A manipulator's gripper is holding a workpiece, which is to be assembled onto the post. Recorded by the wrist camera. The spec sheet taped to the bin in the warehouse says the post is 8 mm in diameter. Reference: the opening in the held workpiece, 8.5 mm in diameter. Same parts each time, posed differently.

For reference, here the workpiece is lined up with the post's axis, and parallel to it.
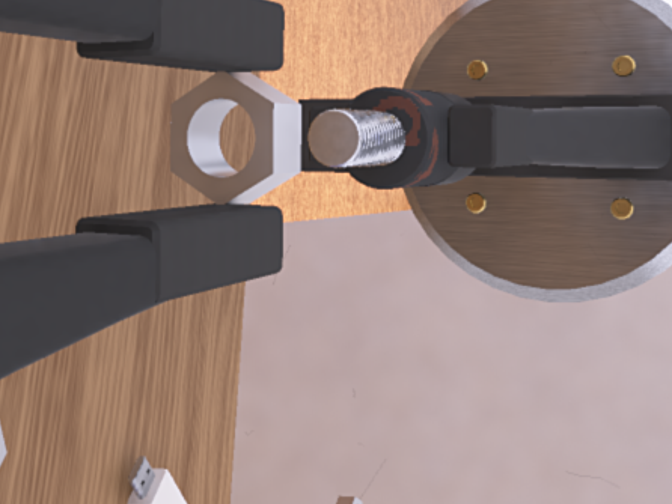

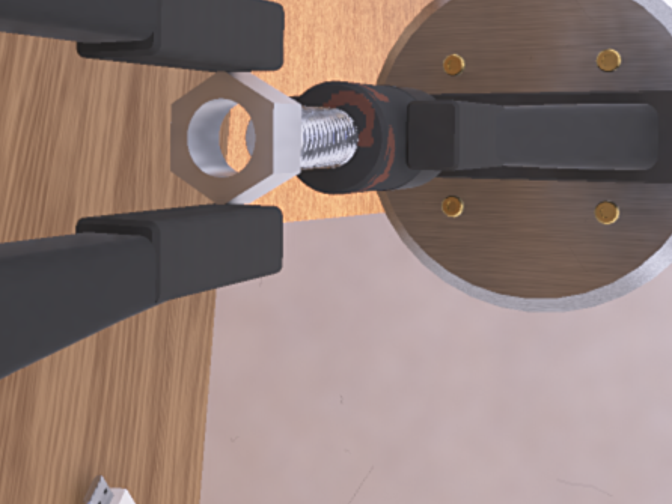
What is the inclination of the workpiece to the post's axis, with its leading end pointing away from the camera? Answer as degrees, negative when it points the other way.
0

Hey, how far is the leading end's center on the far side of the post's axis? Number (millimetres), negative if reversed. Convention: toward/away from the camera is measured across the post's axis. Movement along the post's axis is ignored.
0.0

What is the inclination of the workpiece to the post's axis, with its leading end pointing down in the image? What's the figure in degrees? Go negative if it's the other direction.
0

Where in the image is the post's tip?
[272, 137]

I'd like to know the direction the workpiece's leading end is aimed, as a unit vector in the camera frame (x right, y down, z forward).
[0.49, -0.01, 0.87]

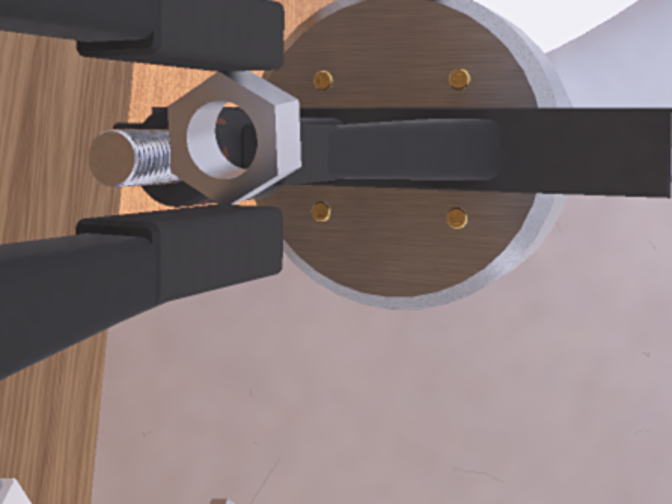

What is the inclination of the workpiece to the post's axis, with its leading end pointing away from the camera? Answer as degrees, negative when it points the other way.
0

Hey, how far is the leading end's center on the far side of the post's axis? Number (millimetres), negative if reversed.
-25.1

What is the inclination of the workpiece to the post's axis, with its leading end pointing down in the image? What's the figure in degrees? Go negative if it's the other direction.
-7

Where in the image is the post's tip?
[111, 158]

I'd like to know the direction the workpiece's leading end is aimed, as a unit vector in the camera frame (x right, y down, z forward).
[0.43, -0.13, 0.89]

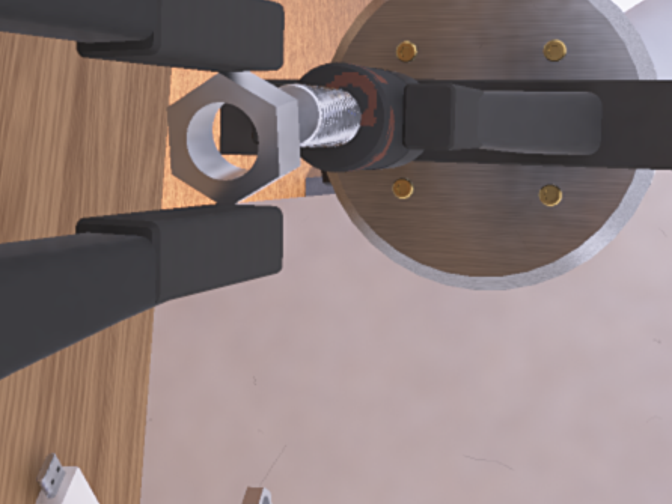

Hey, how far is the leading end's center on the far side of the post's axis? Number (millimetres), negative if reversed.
+1.4

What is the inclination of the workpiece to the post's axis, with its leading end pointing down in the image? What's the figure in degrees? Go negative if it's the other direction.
-8

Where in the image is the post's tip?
[291, 115]

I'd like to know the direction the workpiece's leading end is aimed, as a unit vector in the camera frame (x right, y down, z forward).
[0.39, -0.16, 0.91]
